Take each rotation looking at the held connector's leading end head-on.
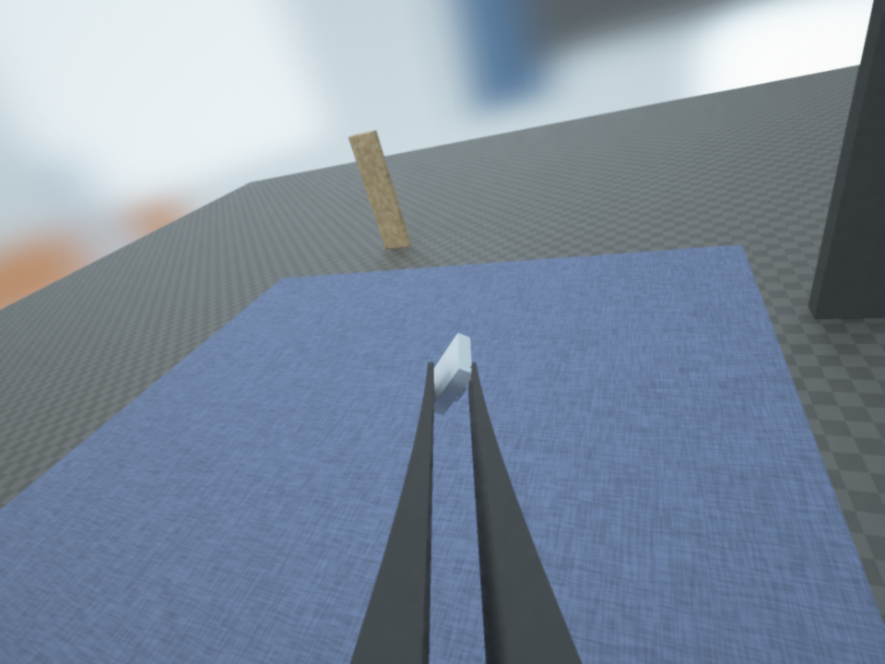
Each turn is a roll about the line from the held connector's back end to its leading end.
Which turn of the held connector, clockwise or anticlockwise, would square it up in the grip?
clockwise
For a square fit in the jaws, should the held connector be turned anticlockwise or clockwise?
clockwise
